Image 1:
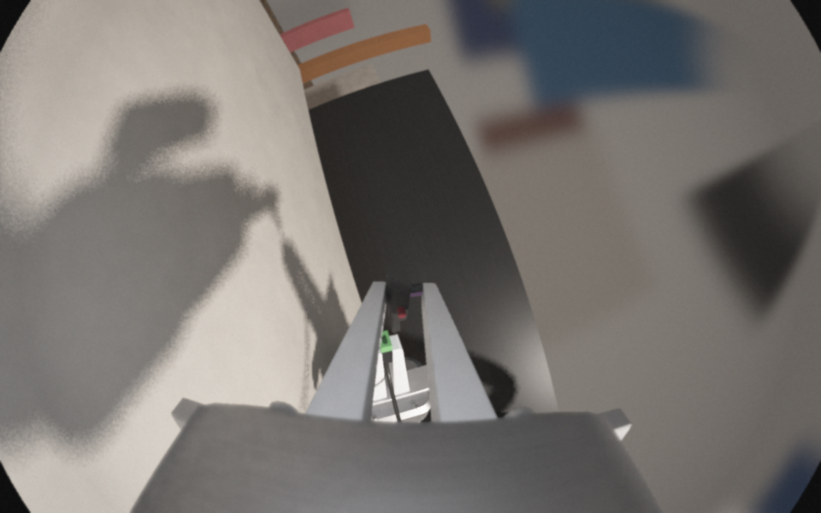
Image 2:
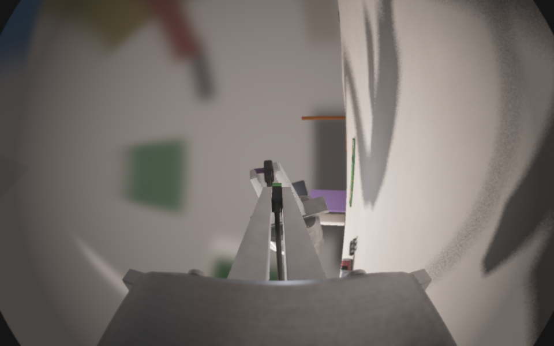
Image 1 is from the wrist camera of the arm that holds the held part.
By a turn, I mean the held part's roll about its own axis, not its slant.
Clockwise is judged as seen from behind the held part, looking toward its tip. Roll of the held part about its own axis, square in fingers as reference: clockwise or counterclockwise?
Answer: counterclockwise

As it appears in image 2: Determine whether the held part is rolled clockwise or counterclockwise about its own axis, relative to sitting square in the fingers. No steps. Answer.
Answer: clockwise
